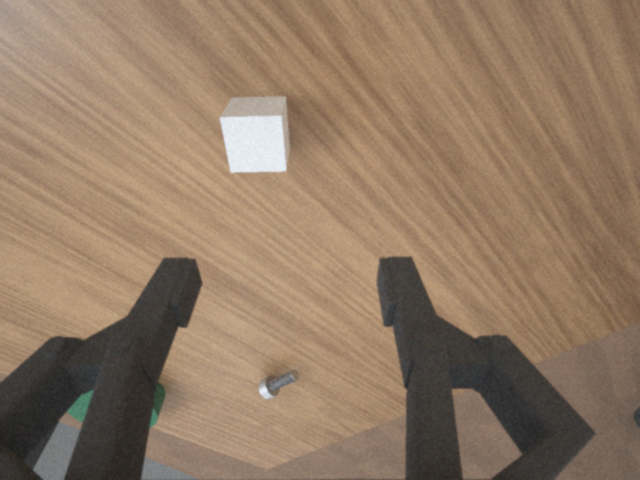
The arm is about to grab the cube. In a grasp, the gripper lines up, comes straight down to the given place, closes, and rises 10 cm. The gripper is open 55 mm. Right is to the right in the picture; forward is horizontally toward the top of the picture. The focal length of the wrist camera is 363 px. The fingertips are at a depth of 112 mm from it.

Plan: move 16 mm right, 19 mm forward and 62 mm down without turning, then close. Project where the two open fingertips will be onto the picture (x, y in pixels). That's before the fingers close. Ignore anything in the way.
(268, 131) and (402, 130)

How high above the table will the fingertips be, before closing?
6 mm

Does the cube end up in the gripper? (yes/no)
no

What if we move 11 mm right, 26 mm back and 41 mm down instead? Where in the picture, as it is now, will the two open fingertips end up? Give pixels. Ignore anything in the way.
(260, 248) and (384, 247)

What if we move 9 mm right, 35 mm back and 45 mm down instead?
(260, 257) and (377, 256)

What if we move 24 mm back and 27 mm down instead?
(228, 267) and (363, 266)

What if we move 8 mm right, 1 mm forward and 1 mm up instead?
(224, 270) and (405, 270)
